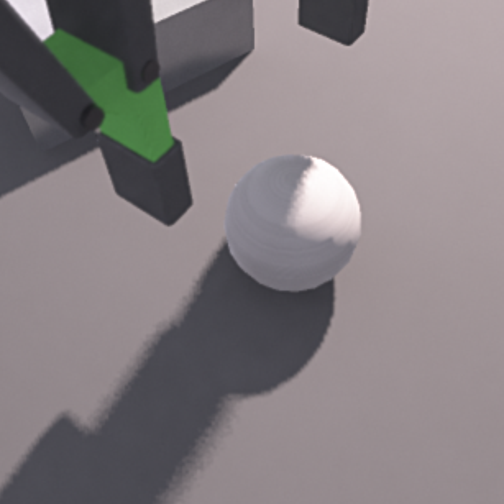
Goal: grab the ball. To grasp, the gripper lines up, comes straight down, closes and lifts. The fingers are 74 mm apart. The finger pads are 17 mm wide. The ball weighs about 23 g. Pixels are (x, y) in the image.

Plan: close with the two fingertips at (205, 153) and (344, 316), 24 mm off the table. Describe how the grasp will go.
It's held firmly, and lifts cleanly.
